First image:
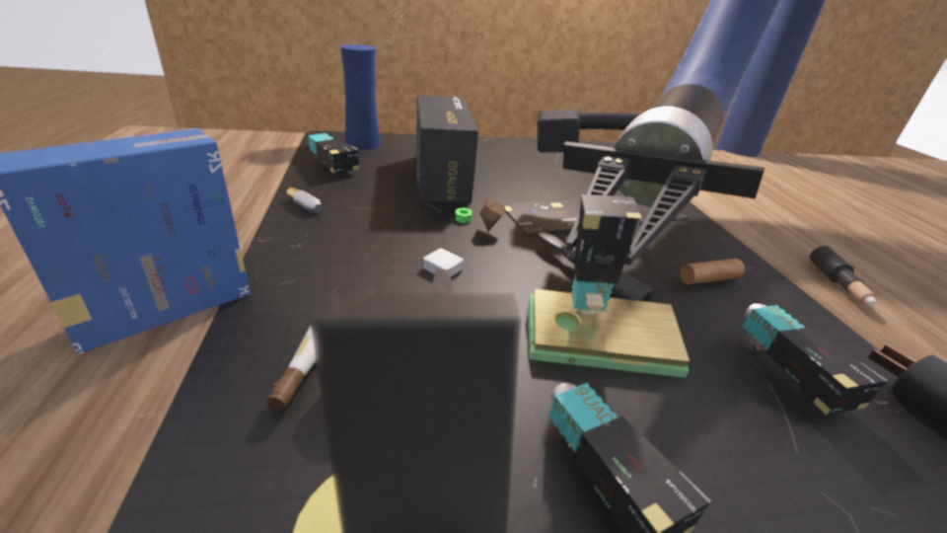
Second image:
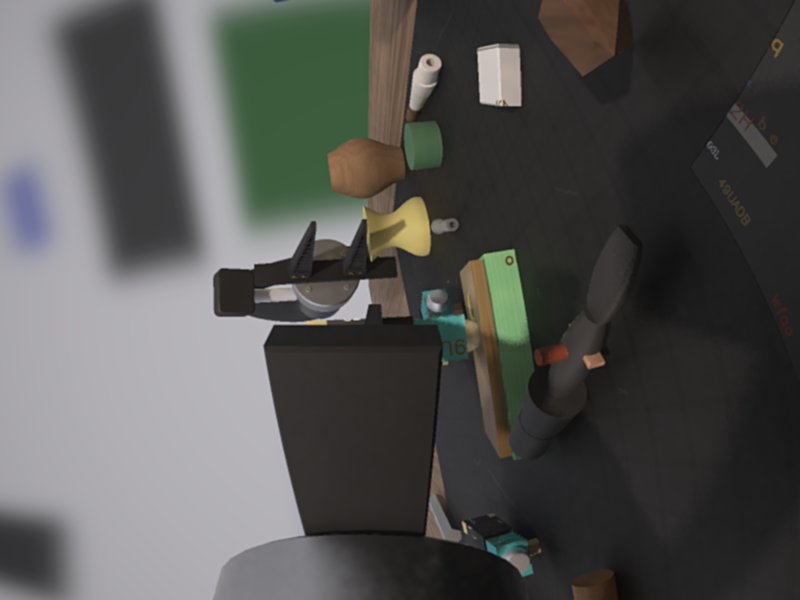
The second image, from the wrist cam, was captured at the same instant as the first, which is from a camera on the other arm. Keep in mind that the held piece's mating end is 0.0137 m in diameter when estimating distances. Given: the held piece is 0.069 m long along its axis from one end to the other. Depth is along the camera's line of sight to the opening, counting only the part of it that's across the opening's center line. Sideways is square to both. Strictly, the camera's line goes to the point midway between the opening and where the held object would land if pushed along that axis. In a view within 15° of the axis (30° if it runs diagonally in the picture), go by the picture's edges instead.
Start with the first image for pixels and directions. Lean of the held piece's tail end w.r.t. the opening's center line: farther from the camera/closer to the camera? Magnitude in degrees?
farther, 2.6 deg

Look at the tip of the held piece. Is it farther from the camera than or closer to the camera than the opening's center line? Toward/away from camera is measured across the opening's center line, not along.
farther

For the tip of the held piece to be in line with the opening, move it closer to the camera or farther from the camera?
closer

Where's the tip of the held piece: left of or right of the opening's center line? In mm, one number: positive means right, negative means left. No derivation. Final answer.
8.0

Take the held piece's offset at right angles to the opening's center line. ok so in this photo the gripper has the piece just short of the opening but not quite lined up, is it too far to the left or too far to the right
too far to the right

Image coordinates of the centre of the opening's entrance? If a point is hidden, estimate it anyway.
(567, 320)

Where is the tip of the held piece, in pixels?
(586, 309)

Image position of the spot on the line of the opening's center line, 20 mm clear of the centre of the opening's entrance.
(575, 295)

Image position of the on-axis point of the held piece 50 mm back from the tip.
(603, 237)

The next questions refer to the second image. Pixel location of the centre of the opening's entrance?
(470, 307)

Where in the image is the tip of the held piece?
(476, 334)

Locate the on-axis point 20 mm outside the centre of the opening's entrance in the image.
(426, 315)

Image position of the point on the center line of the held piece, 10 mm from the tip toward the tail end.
(453, 337)

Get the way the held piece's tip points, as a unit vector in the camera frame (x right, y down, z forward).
[0.99, -0.10, 0.02]

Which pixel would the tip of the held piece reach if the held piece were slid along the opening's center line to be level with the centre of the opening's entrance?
(478, 334)

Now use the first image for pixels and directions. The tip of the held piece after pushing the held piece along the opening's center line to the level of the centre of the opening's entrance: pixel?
(586, 309)
